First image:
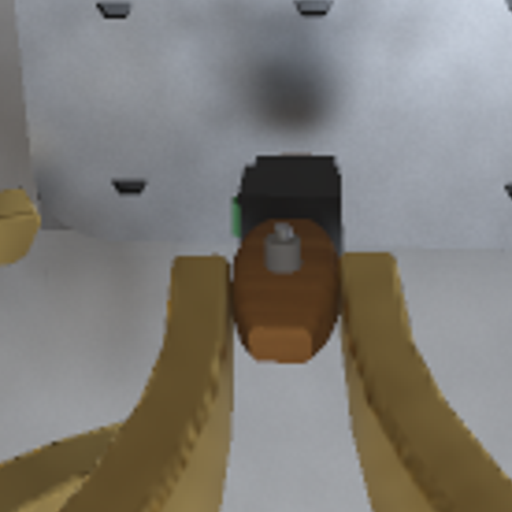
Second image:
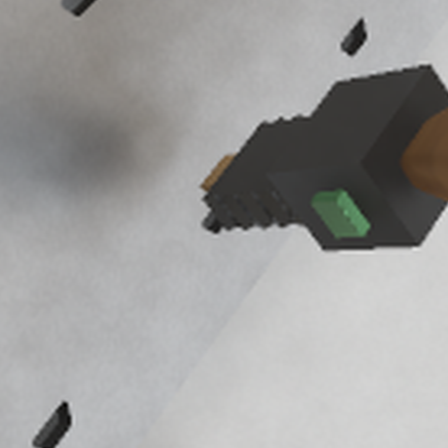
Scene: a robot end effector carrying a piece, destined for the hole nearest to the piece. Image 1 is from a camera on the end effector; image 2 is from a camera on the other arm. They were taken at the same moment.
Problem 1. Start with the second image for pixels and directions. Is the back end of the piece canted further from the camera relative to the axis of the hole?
No
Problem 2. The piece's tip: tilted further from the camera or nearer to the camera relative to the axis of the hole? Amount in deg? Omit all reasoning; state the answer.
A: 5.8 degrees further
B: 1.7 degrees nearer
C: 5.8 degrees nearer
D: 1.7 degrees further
A
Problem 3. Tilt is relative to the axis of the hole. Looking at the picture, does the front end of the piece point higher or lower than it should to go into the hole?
lower
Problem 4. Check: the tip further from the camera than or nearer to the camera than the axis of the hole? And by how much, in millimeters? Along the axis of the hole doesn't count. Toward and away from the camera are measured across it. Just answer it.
10.0 mm nearer
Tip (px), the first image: (297, 160)
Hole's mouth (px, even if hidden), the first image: (320, 189)
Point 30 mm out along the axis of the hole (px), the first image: (319, 282)
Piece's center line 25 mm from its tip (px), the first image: (292, 213)
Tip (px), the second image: (216, 178)
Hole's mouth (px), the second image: (220, 214)
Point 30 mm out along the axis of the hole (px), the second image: (412, 230)
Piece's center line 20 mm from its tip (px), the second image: (335, 164)
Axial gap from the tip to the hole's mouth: 8.6 mm
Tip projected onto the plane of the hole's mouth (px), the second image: (167, 176)
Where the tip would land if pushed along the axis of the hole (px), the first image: (298, 139)
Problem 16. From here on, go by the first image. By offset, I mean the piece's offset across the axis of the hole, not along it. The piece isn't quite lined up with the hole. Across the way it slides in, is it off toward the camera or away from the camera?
toward
